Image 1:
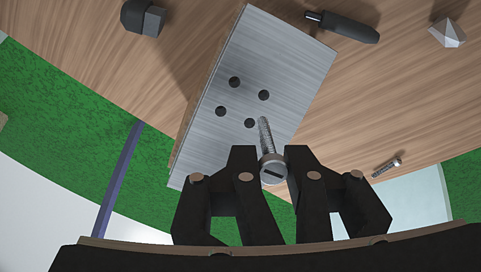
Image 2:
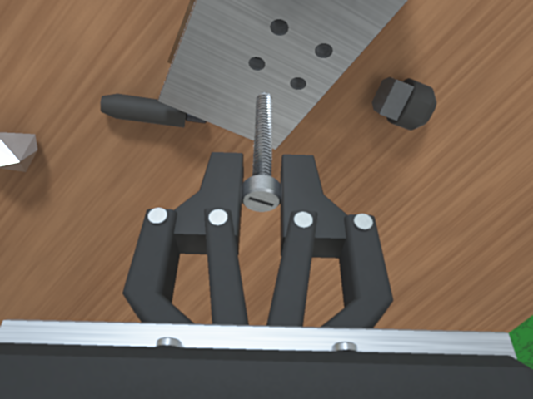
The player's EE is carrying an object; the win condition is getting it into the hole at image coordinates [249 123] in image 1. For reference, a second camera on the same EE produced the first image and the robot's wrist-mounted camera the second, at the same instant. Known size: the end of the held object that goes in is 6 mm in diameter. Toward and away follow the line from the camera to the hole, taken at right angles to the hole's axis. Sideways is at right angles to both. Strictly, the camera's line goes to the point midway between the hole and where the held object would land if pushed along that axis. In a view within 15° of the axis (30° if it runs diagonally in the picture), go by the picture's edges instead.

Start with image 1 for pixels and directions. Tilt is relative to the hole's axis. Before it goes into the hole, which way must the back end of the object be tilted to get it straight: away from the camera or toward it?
The back end must be tilted 2° toward the camera.
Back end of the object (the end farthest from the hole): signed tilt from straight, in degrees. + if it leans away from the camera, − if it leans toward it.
2°
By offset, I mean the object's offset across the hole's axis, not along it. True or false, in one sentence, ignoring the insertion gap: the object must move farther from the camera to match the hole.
True, it must move farther from the camera.
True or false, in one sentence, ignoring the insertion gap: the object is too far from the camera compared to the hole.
False, it is not too far from the camera.
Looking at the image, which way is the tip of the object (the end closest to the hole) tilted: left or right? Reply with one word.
right
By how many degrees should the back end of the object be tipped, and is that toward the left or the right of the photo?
7°, toward the right.
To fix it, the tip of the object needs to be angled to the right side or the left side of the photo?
It needs to be angled to the left side.
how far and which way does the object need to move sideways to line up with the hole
7 mm left
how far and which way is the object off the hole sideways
7 mm right
